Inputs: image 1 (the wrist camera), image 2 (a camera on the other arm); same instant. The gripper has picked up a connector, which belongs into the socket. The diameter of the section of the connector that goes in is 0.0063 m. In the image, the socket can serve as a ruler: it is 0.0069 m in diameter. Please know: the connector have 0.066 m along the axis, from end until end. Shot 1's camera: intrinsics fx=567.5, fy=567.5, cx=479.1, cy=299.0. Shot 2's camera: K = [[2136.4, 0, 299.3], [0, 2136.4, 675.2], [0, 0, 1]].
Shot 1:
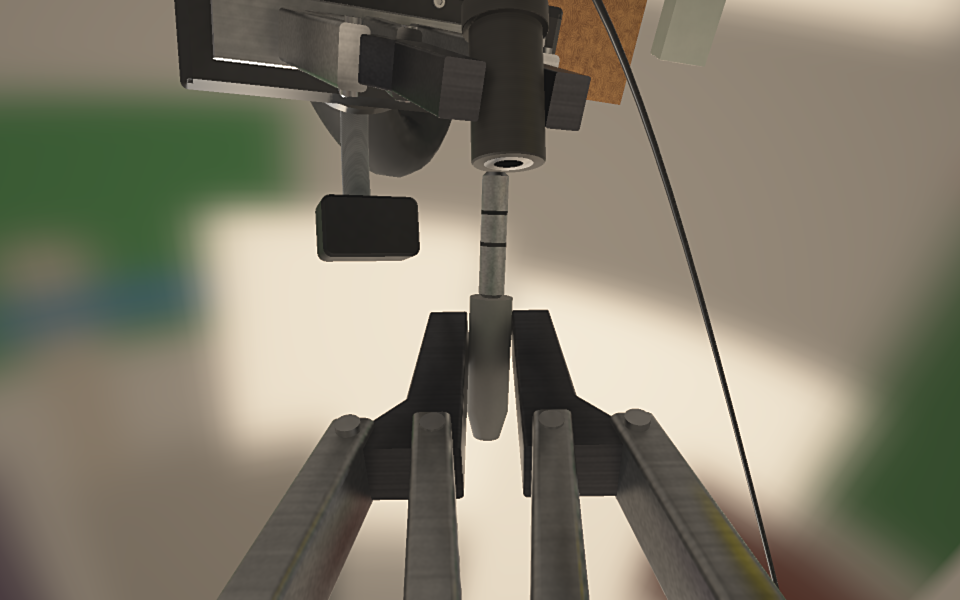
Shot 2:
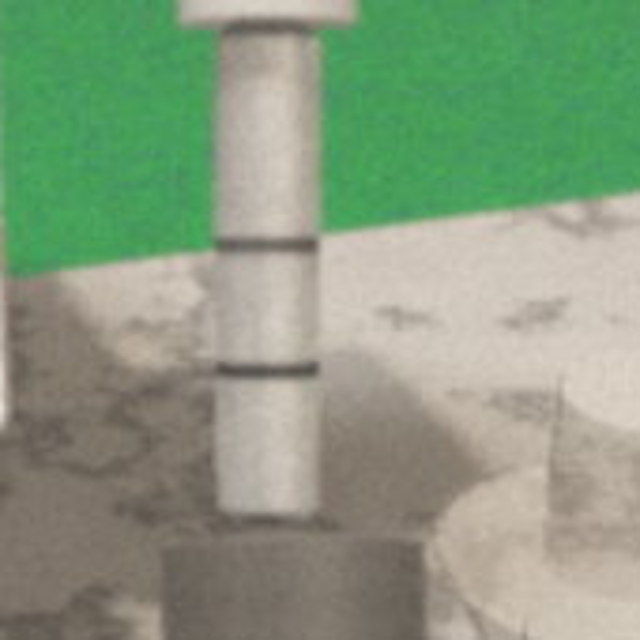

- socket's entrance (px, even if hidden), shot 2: (292, 540)
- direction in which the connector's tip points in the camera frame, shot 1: [0.03, -0.98, -0.17]
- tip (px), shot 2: (268, 520)
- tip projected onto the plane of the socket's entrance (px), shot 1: (495, 167)
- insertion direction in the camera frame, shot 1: [-0.02, -1.00, 0.03]
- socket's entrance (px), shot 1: (508, 163)
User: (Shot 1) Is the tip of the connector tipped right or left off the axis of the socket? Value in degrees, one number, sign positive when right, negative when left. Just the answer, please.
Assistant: 4
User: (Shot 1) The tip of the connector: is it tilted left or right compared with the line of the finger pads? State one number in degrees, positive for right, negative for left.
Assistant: 3
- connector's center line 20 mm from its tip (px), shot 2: (267, 194)
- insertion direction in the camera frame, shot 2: [0.03, 1.00, 0.01]
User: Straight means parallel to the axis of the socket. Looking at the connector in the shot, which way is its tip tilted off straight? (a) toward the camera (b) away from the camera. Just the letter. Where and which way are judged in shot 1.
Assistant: a
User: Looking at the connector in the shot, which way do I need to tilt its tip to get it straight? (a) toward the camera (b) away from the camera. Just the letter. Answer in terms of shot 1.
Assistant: b
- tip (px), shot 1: (495, 172)
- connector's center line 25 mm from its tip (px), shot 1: (492, 276)
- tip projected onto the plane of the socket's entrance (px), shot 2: (268, 537)
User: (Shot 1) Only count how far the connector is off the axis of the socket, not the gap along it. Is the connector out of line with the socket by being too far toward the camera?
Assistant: No
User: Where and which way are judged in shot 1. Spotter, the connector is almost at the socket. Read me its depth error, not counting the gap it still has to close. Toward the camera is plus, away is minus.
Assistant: -3 mm
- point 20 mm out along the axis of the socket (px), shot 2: (283, 231)
